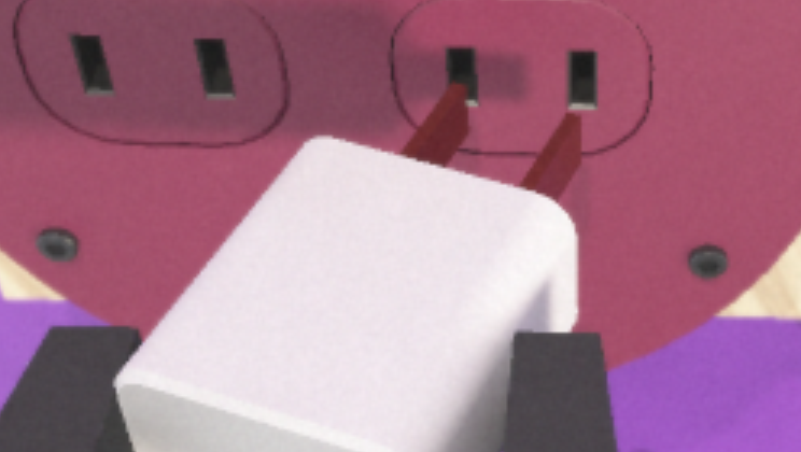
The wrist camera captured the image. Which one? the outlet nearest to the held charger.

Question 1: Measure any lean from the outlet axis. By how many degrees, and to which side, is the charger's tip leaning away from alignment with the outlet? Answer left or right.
20 degrees, right
